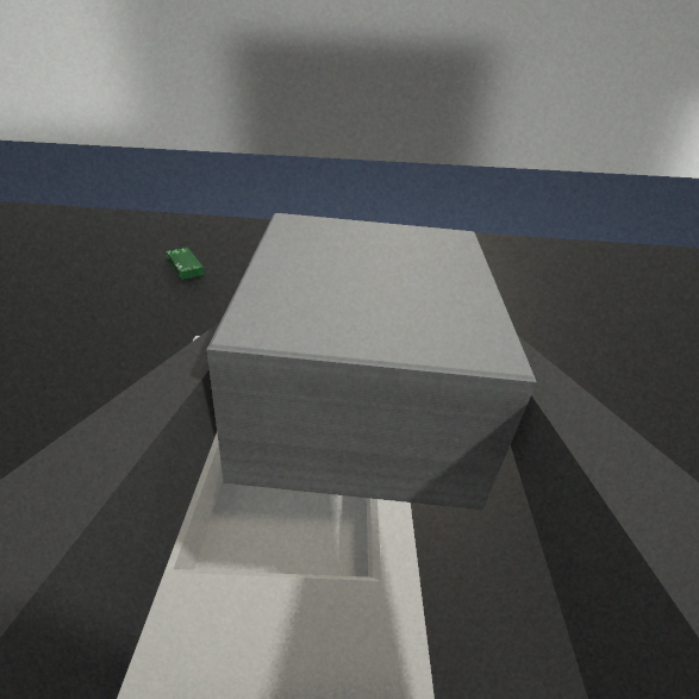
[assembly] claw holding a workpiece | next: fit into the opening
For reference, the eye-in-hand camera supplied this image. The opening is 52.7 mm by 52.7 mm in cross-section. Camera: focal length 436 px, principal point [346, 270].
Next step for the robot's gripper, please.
Swing the workpiece's top 6° further from the camera, pivoting on its bottom. Twist it 2° anticlockwise, as seen from its top. Shift the workpiece 19 mm to the left and 12 mm further from the camera. Then guide it straight in.

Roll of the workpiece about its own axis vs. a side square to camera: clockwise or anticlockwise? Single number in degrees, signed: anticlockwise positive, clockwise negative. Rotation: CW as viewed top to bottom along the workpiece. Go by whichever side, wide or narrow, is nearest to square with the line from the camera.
3

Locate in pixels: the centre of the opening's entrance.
[287, 481]

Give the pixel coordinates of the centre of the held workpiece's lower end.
[357, 398]

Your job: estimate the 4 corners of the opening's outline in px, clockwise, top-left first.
[226, 416], [368, 422], [373, 572], [172, 564]

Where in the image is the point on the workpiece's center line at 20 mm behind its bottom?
[365, 336]

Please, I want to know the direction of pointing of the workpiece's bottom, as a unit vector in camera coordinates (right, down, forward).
[-0.07, 0.85, 0.53]

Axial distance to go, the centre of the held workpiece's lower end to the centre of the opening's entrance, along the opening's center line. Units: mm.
44 mm

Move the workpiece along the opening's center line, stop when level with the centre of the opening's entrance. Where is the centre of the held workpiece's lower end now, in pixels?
[351, 515]

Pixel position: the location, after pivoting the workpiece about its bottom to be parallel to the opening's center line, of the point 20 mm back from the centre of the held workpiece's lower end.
[361, 330]

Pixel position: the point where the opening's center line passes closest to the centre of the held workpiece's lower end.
[282, 367]
